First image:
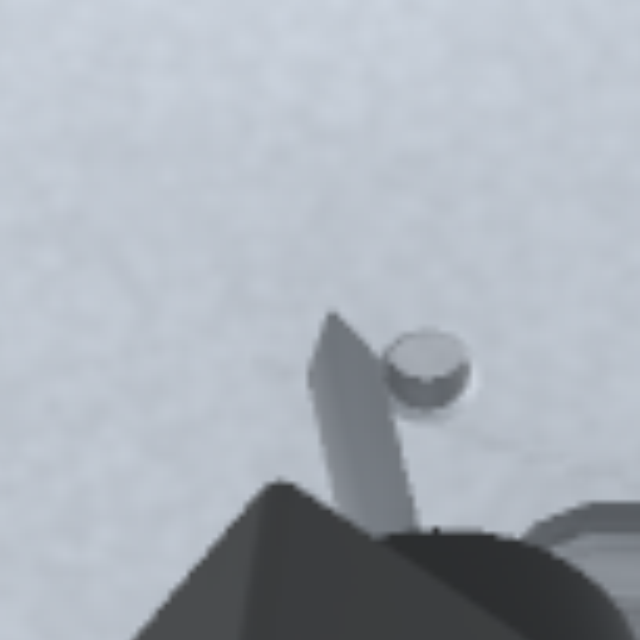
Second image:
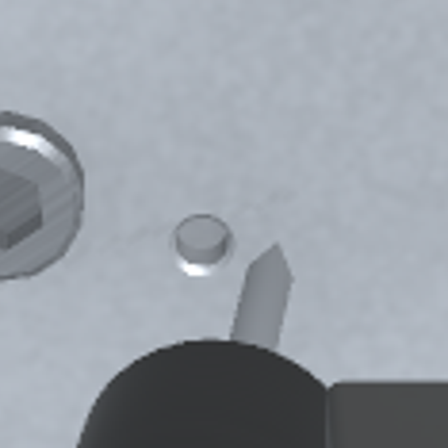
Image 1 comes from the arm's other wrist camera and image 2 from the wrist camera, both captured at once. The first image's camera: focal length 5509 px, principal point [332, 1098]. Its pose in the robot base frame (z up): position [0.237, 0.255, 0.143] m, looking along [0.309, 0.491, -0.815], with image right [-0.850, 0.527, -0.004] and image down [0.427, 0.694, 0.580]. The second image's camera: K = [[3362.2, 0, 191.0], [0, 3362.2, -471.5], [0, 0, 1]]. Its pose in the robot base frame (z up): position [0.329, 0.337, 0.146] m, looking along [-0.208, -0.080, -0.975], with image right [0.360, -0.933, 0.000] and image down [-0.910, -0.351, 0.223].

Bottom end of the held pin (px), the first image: [331, 316]
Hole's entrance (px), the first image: [427, 377]
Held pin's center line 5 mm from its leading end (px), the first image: [354, 417]
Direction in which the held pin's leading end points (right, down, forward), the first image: [-0.12, -0.62, 0.77]
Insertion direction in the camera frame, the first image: [0.00, -0.58, 0.81]
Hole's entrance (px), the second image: [202, 245]
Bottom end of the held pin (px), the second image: [276, 246]
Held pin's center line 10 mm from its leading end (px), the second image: [249, 360]
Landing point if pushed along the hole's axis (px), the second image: [276, 244]
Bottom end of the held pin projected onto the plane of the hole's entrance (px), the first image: [331, 313]
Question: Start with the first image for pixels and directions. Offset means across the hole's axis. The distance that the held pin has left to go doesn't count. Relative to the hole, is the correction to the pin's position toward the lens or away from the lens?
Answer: Away from the lens
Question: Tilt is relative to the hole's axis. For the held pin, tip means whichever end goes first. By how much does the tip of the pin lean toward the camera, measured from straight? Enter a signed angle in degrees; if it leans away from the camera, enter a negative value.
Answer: 4°
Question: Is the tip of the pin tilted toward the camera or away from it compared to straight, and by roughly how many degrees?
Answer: Toward the camera, 4°
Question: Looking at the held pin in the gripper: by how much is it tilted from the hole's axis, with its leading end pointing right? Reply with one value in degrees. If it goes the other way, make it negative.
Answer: -7
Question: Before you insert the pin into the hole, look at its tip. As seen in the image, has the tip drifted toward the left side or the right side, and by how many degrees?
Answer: The left side, 7 degrees
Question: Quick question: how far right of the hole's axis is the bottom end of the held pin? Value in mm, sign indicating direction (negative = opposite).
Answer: -2.5
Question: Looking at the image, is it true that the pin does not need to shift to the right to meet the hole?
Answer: No
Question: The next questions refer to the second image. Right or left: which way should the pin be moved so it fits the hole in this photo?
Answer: left
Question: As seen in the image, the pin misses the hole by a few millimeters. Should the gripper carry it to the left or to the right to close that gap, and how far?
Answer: To the left, 3.2 mm
